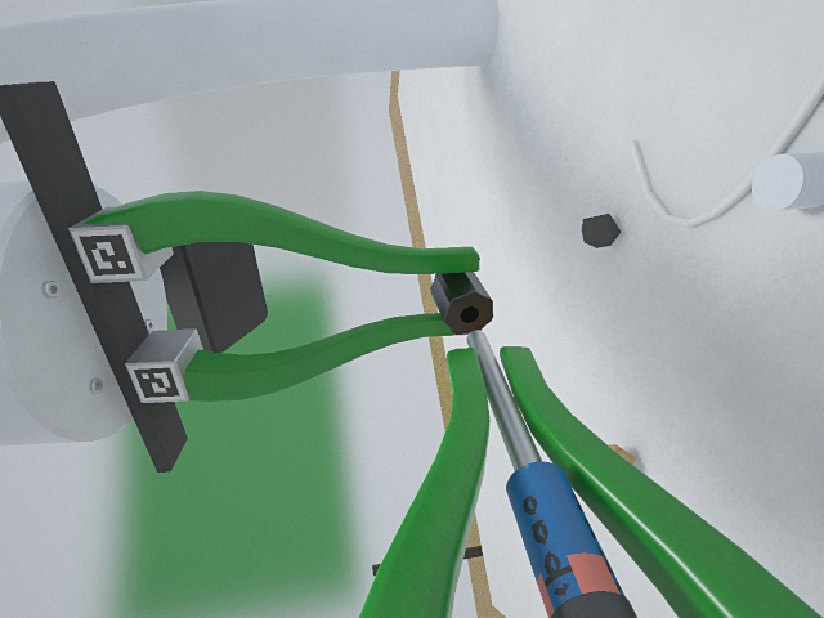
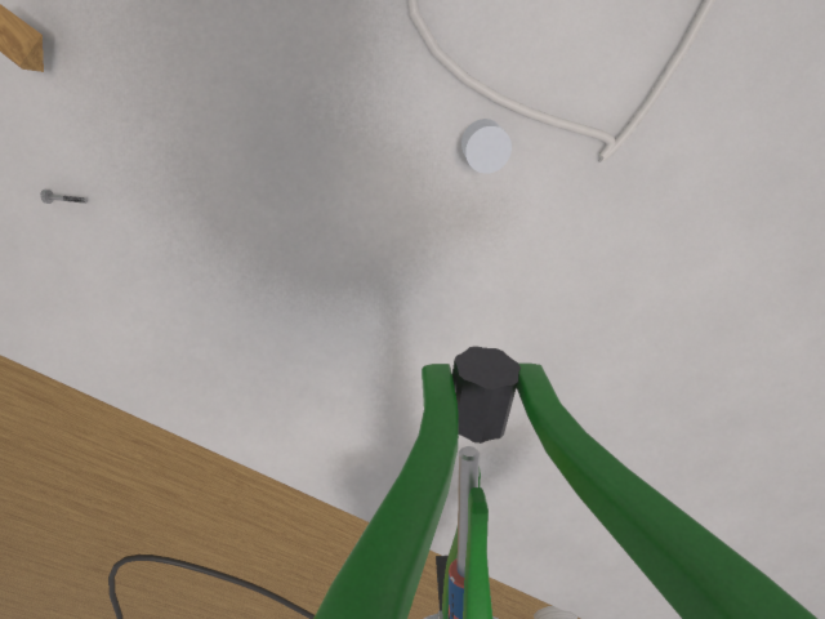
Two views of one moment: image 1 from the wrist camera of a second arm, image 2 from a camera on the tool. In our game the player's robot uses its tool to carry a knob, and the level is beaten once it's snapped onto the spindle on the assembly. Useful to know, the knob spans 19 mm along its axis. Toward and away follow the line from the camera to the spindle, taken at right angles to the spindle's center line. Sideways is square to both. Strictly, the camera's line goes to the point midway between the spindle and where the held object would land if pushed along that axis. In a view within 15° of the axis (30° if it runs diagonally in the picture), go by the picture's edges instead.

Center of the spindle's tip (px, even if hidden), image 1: [475, 337]
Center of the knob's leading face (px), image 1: [469, 314]
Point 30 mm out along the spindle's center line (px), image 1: [458, 294]
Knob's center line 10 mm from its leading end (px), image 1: [460, 298]
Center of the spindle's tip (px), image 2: [469, 451]
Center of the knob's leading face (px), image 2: [476, 420]
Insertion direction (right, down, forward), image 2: [0.04, 0.88, 0.47]
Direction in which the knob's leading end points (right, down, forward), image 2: [-0.06, 0.83, 0.56]
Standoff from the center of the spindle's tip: 11 mm
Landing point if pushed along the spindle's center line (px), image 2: [475, 450]
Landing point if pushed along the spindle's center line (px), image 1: [476, 332]

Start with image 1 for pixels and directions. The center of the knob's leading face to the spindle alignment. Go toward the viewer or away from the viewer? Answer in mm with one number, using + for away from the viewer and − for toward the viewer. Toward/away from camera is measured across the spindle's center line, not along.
1

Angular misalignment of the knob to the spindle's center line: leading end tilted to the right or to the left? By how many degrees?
Right, 3°

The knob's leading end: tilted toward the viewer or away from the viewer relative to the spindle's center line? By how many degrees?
Away, 8°

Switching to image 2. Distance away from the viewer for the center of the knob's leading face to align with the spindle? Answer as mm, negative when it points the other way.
-1
